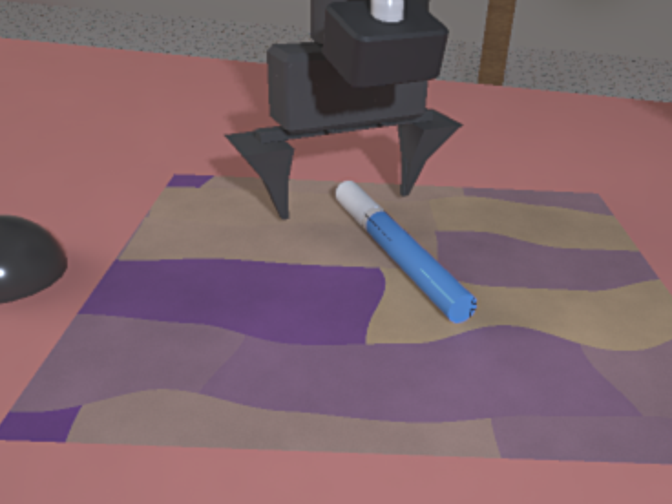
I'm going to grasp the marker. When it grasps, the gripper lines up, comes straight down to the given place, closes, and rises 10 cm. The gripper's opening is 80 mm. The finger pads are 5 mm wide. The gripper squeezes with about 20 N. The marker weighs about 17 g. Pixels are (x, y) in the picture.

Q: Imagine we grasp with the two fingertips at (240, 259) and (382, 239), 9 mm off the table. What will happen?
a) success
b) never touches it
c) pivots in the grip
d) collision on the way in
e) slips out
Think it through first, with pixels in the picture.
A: Way in: a finger hits the marker at (388, 227).
Answer: d
